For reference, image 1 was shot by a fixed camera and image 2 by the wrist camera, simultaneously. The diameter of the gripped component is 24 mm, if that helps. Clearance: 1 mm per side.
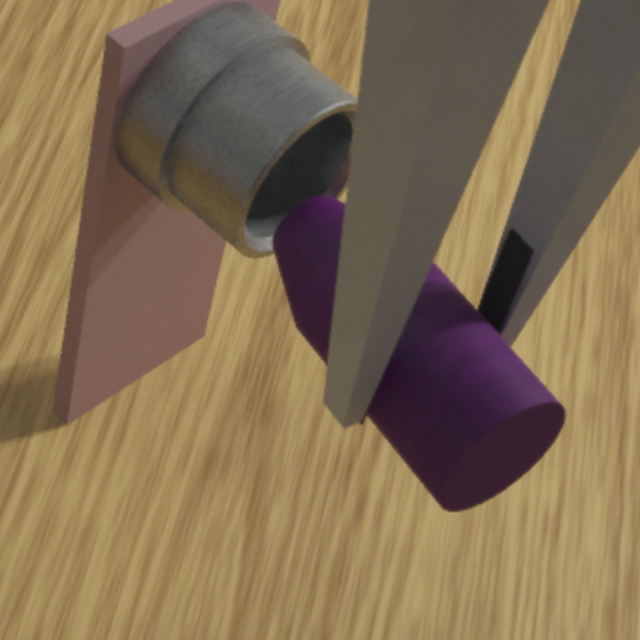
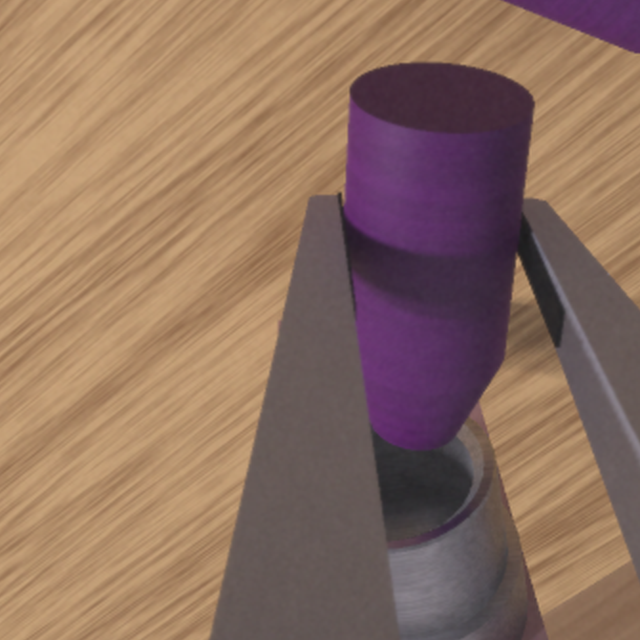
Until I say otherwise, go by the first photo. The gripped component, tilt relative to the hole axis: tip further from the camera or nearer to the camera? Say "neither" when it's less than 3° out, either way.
further
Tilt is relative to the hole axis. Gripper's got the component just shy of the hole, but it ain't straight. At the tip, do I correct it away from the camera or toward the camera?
Toward
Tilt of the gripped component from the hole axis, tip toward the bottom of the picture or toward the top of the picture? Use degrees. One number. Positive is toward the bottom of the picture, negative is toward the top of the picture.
-9
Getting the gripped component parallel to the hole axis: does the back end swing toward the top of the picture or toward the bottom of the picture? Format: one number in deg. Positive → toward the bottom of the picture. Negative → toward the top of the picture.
-9
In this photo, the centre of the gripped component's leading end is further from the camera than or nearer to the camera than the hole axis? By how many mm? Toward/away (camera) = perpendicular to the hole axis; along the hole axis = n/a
1.7 mm nearer
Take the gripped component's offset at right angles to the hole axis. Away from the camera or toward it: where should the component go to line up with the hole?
Away from it
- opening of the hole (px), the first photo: [306, 182]
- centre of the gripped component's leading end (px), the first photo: [304, 225]
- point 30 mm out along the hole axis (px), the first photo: [438, 288]
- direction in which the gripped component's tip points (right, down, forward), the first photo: [-0.52, -0.64, 0.56]
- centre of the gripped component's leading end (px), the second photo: [414, 419]
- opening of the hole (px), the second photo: [384, 465]
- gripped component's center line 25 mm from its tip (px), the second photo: [426, 277]
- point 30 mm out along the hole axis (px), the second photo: [354, 299]
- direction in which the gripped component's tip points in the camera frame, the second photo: [-0.01, 0.92, 0.38]
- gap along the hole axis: 5.6 mm
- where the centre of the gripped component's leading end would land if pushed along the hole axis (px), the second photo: [418, 448]
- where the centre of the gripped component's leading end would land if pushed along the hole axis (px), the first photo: [281, 205]
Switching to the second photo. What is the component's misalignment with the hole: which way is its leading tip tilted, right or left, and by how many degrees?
Left, 11 degrees
